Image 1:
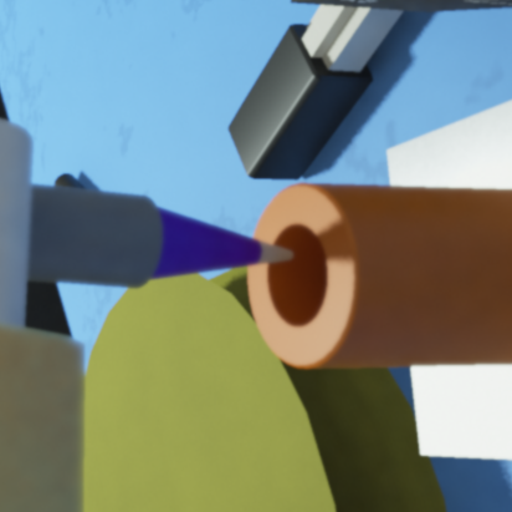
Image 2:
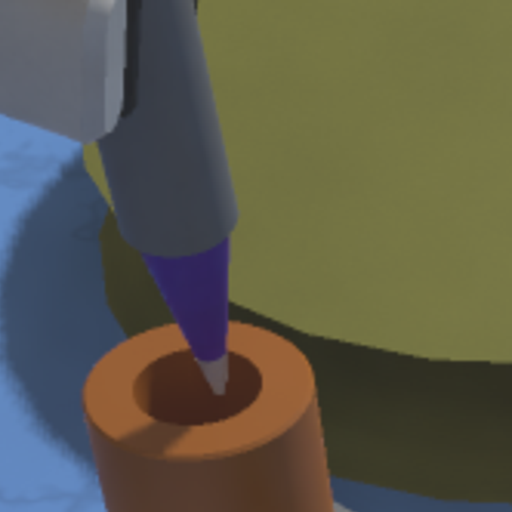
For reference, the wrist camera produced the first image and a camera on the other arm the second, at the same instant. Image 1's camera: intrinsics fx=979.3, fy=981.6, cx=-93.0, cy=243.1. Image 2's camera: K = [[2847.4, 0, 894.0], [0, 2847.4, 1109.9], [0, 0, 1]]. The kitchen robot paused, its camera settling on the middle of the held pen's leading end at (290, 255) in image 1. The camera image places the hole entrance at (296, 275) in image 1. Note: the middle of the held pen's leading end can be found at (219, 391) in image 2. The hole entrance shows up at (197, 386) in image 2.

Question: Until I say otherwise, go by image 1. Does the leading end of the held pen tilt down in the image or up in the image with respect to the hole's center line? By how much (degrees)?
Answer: down, 4°
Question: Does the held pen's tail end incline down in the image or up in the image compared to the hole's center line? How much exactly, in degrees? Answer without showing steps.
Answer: up, 4°
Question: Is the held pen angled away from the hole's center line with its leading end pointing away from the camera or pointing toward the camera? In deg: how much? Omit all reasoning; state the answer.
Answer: away, 5°
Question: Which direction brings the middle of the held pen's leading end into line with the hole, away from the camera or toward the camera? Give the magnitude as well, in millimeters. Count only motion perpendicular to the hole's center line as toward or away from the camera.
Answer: toward, 0.9 mm
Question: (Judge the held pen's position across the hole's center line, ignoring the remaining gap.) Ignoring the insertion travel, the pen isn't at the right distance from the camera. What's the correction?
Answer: Bring it closer to the camera.
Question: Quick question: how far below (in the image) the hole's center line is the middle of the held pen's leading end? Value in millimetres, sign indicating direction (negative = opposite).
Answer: -2.4
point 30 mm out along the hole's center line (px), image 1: (62, 274)
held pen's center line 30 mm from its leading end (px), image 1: (67, 235)
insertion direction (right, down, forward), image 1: [0.98, 0.01, 0.20]
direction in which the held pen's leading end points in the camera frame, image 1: [0.96, 0.08, 0.28]
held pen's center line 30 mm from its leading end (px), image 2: (158, 135)
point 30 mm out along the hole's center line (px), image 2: (144, 109)
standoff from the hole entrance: 0.2 mm
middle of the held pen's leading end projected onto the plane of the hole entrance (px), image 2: (220, 393)
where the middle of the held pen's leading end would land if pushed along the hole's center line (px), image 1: (291, 255)
